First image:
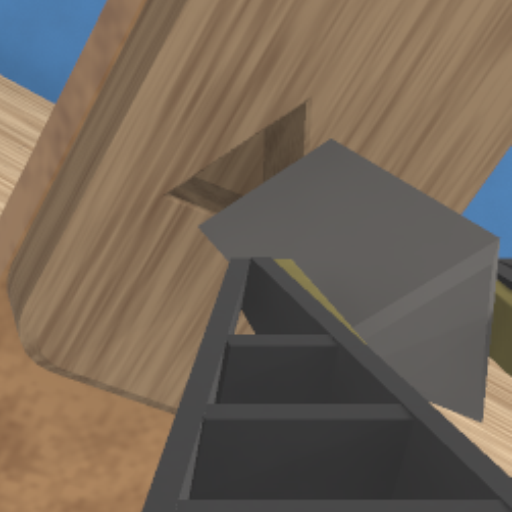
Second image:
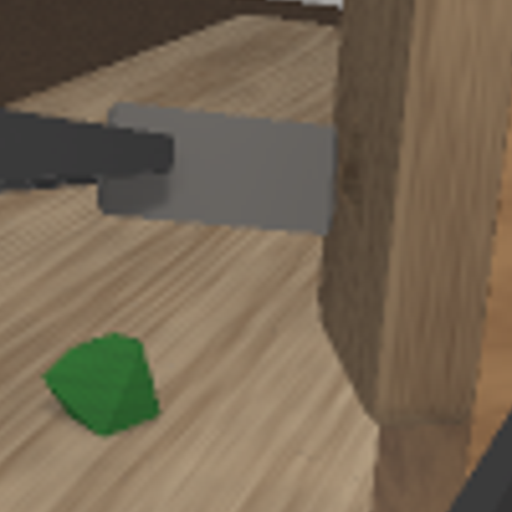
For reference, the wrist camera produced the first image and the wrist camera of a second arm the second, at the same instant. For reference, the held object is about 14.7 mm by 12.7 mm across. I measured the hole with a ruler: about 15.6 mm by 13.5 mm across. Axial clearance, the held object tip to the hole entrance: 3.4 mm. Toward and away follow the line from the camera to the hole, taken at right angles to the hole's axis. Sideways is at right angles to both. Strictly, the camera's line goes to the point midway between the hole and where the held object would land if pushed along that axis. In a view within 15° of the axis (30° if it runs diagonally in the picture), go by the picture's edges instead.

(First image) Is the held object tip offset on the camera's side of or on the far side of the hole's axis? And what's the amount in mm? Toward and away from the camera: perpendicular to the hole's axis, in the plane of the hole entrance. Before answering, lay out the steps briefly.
The first image: leading end at (281, 213), hole at (258, 183)
The second image: leading end at (330, 186), hole at (352, 173)
Let g be the gap along the axis, d the offset away from the first image's camera, and s the offset to the right in the first image
s ≈ -0.3 mm
In the first image it looks 3.7 mm out along the axis: 0.5 g + 0.87 d = 3.7
In the second image it looks 3.0 mm out along the axis: 0.97 g - 0.19 d - 0.17 s = 3.0
Solving: g = 3.5 mm, d = 2.3 mm
Answer: 2.3 mm to the far side
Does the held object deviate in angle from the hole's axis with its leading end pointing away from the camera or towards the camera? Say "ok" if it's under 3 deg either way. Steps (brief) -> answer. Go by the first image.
Leading end at (281, 213)
30 mm back along its center line: (433, 343)
If it were straight, that would be at (432, 379)
The difference has a component of 28.1 px towards the camera
At about 11.16 px/mm, that's 28.1 / 11.16 = 2.5 mm
Its tail end leans asin(2.5 / 30) = 5° that way, so its leading end points away from the camera
Answer: Away
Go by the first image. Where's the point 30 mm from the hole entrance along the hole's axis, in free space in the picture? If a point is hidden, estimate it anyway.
(397, 333)
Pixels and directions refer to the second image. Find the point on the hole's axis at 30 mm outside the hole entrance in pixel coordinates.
(129, 172)
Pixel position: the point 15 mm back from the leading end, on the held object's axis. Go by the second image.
(219, 175)
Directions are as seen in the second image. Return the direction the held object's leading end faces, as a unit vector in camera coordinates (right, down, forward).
[0.96, 0.12, 0.26]
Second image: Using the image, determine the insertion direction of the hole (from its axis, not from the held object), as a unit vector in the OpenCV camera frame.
[0.96, 0.02, 0.29]
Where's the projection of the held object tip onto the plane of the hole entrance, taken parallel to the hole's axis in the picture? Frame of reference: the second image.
(354, 186)
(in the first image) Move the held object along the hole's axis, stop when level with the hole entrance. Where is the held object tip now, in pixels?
(269, 200)
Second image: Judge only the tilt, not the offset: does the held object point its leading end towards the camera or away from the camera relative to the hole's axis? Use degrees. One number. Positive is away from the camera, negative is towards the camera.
-1
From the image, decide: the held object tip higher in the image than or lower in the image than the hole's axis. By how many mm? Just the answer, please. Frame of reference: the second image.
1.8 mm lower
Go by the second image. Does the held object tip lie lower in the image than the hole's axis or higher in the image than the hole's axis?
Lower
